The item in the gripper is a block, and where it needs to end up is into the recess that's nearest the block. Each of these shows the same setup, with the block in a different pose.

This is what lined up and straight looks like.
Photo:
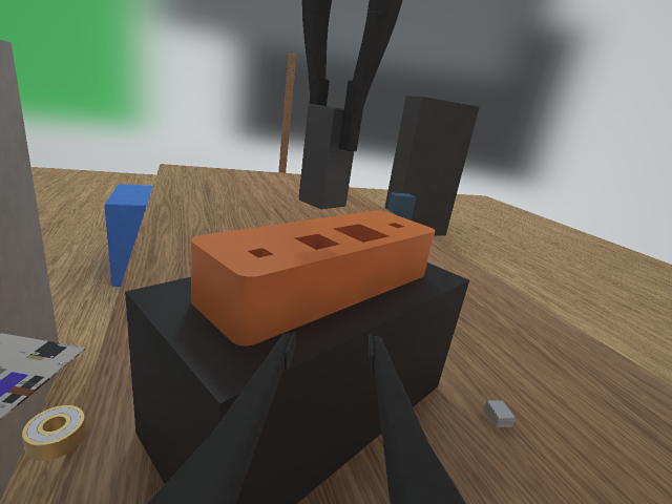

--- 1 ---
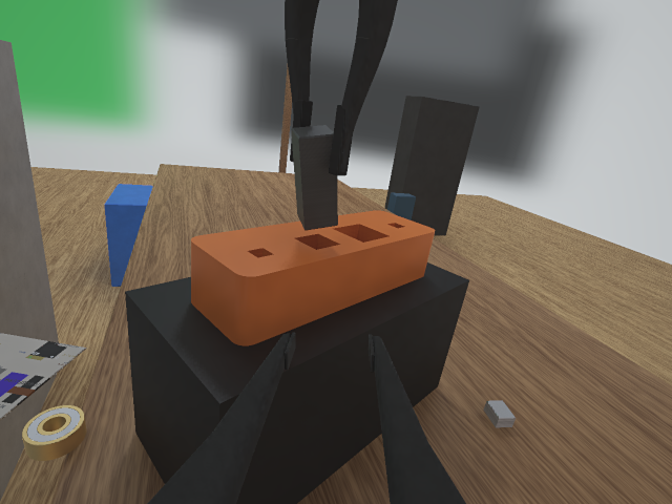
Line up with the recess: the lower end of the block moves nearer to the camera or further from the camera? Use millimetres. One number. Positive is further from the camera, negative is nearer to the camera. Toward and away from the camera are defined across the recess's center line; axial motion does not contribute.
-1
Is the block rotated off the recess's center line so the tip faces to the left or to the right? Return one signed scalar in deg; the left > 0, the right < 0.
-8
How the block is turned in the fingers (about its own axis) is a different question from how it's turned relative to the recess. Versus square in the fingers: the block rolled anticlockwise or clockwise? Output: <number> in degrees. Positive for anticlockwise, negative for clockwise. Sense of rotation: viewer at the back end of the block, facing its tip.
-28
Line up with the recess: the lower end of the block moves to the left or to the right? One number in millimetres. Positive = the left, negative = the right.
-2
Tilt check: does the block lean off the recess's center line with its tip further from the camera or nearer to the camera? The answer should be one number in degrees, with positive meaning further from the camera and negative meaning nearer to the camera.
12
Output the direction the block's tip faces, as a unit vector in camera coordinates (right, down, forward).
[0.01, 0.84, 0.54]

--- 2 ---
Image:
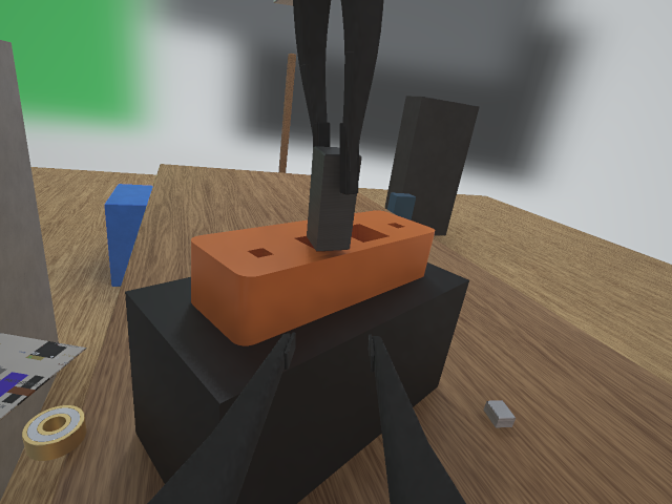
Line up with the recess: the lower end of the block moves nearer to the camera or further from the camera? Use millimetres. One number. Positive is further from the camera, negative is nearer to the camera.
12
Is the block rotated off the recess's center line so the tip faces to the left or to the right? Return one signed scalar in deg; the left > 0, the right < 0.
-2
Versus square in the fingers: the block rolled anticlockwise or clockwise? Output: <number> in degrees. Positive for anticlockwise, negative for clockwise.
-9
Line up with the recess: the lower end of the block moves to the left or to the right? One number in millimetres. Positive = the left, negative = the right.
7
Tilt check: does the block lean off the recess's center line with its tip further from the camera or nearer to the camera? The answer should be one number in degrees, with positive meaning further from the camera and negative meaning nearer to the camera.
5
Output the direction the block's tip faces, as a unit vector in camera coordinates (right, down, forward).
[-0.10, 0.89, 0.43]

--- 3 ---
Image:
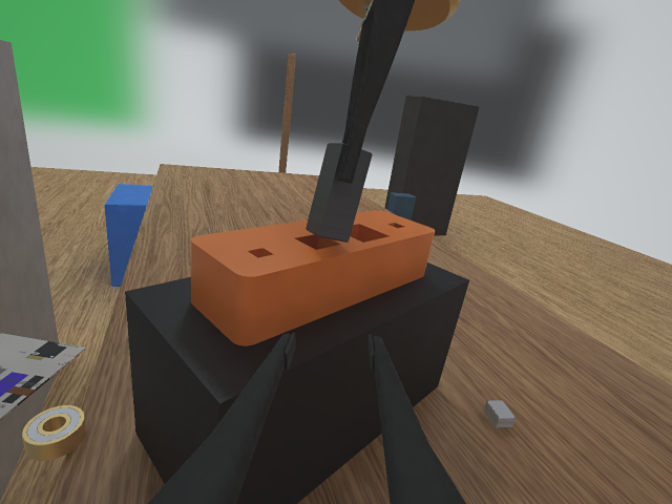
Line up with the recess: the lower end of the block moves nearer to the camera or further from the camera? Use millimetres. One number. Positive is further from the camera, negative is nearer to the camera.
3
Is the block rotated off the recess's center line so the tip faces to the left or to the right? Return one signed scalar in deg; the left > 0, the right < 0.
7
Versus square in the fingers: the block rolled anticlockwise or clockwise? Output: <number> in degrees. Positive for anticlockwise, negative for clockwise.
21
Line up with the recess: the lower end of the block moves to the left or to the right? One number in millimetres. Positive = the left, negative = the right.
6
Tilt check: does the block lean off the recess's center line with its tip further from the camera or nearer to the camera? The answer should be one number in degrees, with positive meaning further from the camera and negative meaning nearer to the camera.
-12
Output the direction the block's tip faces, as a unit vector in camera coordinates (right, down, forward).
[-0.26, 0.95, 0.15]

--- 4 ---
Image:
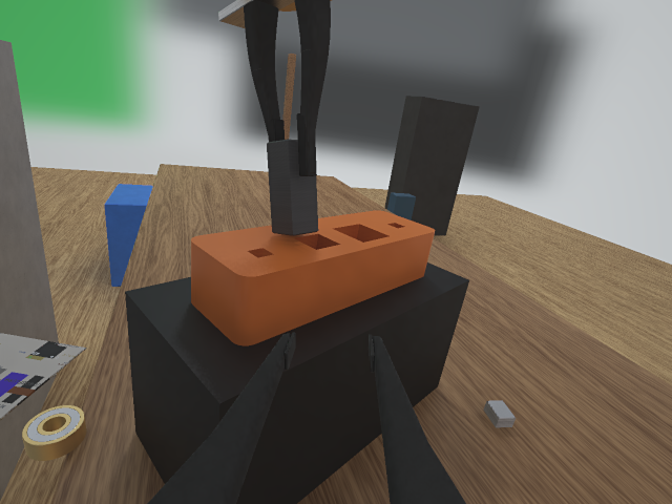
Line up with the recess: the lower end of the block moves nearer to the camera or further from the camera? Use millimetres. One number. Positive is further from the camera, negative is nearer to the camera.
-1
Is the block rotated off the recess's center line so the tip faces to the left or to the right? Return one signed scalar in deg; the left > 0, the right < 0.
-9
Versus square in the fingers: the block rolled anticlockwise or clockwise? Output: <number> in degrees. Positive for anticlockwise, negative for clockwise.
0
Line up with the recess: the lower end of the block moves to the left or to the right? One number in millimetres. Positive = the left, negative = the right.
-15
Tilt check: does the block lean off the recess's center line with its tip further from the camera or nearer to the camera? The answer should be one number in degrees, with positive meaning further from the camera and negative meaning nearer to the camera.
-11
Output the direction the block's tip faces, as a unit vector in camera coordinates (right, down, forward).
[0.03, 0.98, 0.20]

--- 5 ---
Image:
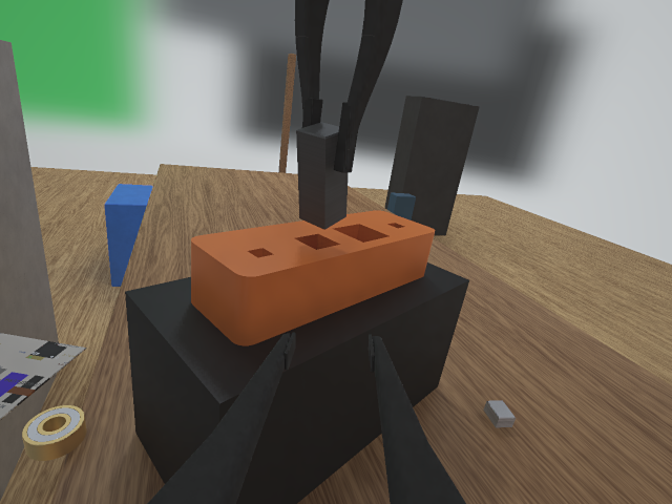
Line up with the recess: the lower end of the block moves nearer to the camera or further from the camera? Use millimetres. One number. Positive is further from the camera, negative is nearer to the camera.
-2
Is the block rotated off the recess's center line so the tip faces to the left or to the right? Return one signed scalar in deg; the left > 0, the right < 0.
-6
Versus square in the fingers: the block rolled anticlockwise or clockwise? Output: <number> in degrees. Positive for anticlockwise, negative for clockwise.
6
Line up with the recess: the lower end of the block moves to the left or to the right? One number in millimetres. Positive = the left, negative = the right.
2
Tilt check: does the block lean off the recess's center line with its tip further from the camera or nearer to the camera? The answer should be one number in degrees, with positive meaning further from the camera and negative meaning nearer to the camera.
13
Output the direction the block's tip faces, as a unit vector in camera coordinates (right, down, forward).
[-0.02, 0.82, 0.57]

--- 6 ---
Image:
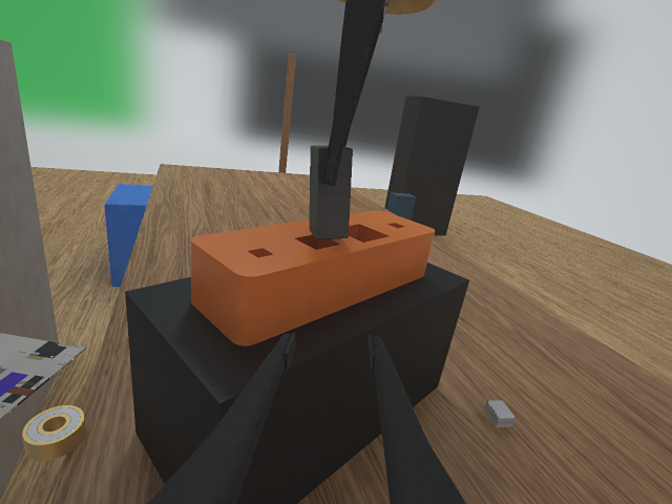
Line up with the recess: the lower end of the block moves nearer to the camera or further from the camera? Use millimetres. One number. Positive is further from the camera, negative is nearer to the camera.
-8
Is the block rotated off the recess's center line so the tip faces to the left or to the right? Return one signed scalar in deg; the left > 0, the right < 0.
-6
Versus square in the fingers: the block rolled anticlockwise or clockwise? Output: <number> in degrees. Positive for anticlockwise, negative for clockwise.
21
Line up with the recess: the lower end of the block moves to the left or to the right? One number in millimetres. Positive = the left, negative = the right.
7
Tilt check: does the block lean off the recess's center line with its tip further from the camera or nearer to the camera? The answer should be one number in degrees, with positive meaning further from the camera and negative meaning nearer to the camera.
-2
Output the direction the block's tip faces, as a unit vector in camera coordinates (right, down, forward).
[-0.04, 0.94, 0.33]

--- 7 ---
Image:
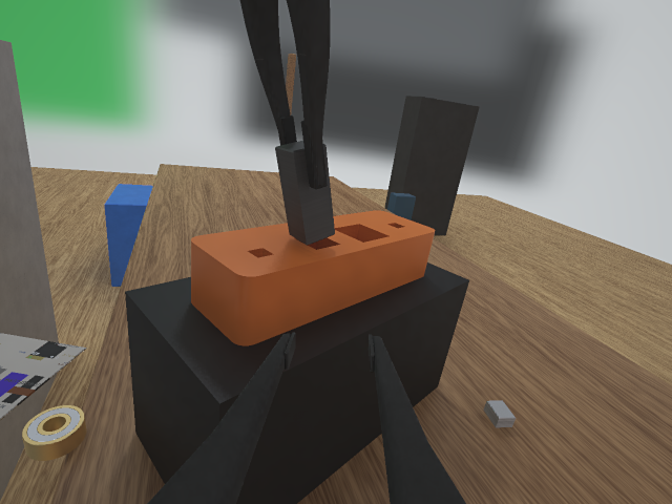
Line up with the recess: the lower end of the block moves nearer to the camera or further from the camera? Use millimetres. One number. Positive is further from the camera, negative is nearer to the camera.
4
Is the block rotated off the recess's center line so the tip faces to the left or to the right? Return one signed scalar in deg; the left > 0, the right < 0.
-13
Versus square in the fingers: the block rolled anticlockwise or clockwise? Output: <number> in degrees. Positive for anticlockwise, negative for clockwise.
1
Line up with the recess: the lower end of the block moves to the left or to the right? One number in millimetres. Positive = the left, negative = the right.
-4
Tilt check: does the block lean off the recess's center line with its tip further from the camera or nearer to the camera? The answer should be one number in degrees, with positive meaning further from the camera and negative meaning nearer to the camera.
7
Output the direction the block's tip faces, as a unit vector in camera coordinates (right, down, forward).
[0.09, 0.88, 0.47]
